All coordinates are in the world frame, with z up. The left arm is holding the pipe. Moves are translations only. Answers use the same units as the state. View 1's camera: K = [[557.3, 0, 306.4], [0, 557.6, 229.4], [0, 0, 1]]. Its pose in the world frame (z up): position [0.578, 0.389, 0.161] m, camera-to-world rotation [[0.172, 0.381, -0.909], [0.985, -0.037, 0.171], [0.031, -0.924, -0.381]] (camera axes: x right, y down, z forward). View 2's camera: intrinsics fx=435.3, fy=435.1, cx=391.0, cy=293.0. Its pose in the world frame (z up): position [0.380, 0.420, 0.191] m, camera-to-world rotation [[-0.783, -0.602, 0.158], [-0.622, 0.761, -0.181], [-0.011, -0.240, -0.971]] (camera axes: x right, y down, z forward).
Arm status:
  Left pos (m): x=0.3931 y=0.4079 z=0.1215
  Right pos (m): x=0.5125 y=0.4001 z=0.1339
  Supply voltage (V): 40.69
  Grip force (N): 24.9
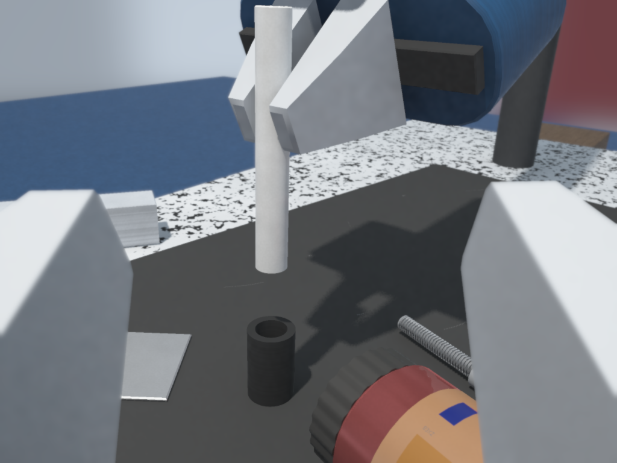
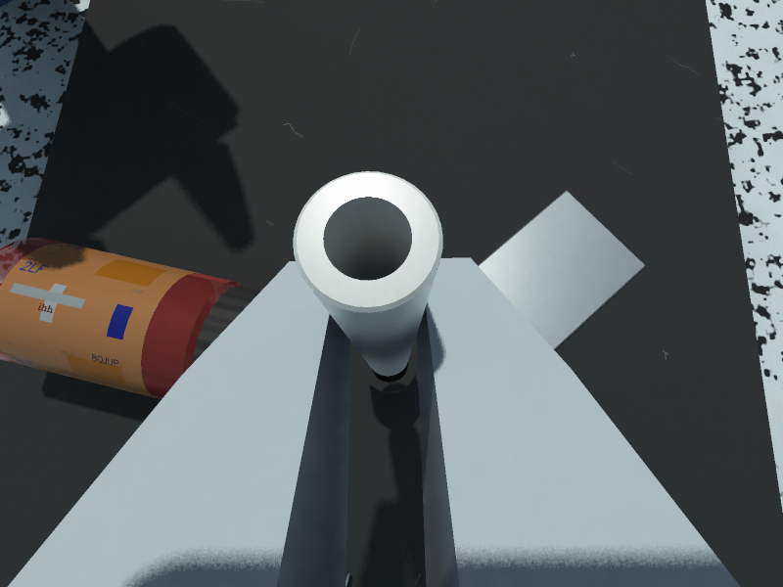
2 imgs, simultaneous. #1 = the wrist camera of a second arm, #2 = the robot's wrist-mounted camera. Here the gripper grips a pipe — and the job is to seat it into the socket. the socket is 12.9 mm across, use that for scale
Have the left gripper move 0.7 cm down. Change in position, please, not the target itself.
x=0.0000 y=0.0000 z=-0.0070
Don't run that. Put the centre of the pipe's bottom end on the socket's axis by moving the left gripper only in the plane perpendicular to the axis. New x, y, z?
x=0.3930 y=0.4081 z=0.1215
